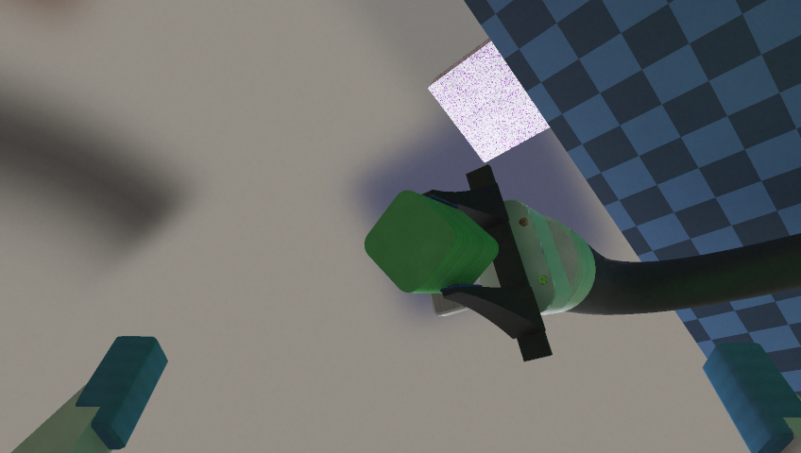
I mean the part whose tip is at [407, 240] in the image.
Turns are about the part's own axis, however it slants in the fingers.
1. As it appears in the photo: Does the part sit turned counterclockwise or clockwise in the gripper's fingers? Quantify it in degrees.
31 degrees counterclockwise
